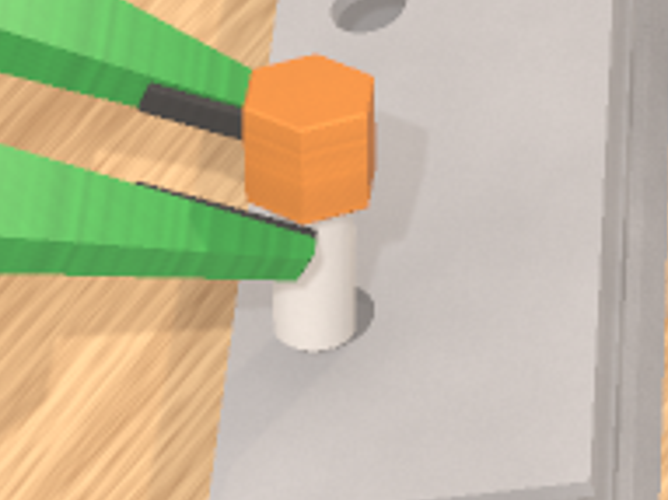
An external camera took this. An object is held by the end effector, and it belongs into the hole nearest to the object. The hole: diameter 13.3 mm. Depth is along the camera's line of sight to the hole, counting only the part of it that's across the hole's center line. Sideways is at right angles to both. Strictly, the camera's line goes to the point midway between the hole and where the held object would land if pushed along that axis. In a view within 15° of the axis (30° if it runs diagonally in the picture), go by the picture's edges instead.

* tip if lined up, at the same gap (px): (330,309)
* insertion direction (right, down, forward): [0.12, 0.67, 0.73]
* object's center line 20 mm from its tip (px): (312,226)
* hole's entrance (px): (333,317)
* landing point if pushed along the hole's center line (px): (318,336)
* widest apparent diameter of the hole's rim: 86 px
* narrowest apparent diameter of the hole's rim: 60 px
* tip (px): (315,329)
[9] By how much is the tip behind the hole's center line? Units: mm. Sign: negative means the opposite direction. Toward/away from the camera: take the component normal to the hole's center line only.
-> -3
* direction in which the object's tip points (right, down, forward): [-0.10, 0.81, 0.58]
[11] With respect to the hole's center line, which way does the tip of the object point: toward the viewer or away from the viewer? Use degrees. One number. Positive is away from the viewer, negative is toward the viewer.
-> -6
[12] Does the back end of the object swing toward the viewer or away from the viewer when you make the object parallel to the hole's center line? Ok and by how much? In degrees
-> 6 degrees toward
